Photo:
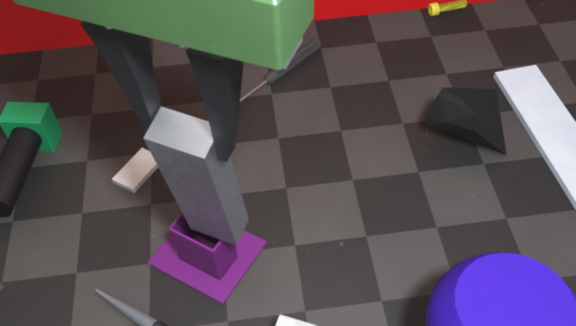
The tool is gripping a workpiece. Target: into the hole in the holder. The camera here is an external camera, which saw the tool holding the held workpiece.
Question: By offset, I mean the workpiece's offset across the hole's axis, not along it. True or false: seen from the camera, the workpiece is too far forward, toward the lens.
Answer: True
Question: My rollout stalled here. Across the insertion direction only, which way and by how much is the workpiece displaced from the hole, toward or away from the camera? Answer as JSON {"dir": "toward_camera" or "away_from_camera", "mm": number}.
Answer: {"dir": "toward_camera", "mm": 9}
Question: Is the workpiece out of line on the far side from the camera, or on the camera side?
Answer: On the camera side, 9 mm.
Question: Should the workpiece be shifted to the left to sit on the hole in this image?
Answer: Yes
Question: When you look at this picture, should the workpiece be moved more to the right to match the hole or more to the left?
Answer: left
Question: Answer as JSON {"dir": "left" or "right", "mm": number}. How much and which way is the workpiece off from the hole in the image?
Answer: {"dir": "right", "mm": 13}
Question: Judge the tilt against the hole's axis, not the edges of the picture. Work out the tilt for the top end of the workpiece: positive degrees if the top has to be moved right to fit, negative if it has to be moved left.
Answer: +4.4°
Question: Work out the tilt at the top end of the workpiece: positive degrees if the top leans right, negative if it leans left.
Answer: -4.4°
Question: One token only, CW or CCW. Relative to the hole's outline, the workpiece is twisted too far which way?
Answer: CCW
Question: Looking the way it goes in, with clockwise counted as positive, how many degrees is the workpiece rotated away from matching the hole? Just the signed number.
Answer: -8.2
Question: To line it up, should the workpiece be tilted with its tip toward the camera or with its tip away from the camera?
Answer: Tilt it 11.0° with its tip toward the camera.
